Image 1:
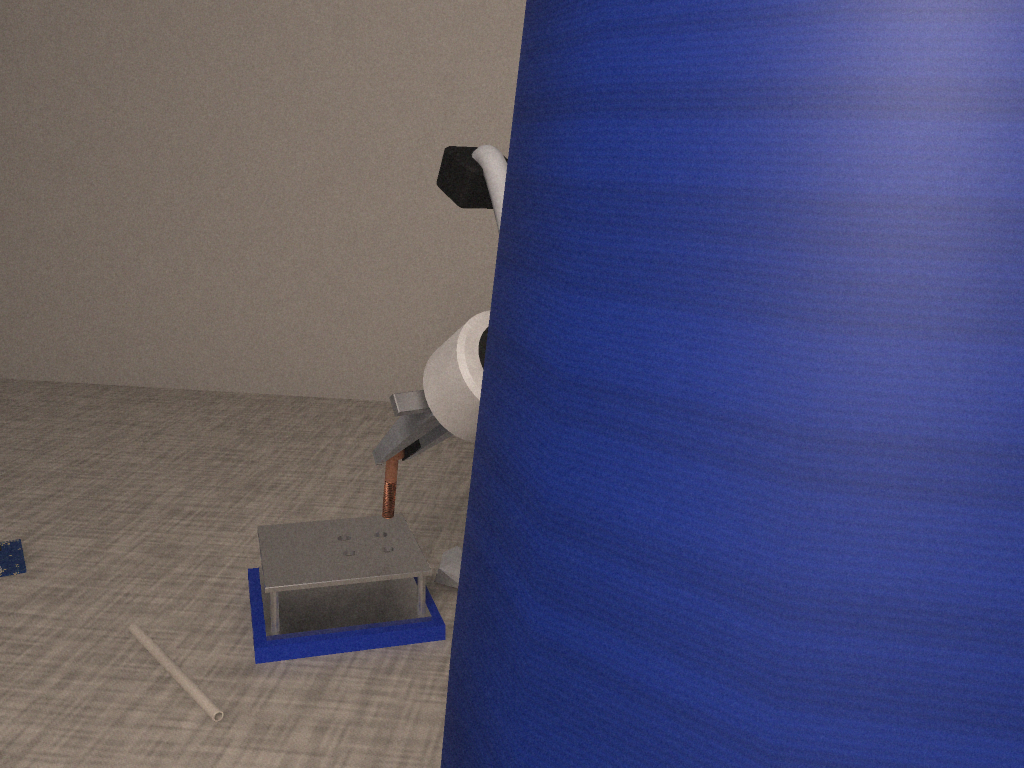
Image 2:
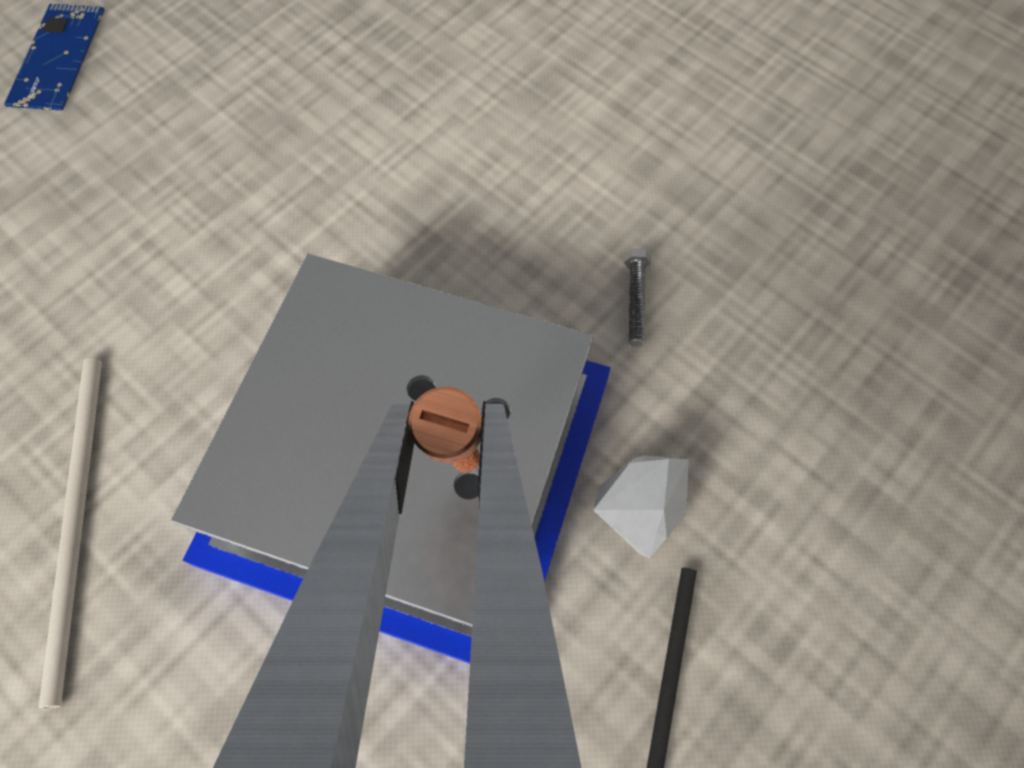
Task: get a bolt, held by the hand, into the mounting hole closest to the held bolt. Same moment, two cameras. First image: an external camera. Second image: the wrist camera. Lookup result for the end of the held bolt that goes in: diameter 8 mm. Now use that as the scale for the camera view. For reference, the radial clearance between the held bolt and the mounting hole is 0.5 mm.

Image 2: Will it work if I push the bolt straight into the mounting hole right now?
No. Swing the bolt's back end 3 degrees right and 10 degrees farther from the camera, pivoting on its bottom. Shift the bolt 1 mm left. Then guide it straight in.
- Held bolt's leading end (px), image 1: (387, 515)
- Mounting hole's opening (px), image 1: (387, 549)
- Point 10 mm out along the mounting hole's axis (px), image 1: (387, 535)
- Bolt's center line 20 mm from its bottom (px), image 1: (390, 489)
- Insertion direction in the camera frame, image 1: [-0.03, 0.97, 0.24]
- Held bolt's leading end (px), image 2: (466, 458)
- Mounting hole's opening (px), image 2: (468, 484)
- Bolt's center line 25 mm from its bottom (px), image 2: (457, 443)
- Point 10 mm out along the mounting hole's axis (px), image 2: (466, 474)
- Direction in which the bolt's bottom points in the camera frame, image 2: [0.03, 0.23, 0.97]
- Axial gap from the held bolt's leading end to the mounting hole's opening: 23 mm
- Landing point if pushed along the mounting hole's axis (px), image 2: (471, 483)
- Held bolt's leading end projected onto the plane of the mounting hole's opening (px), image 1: (387, 549)
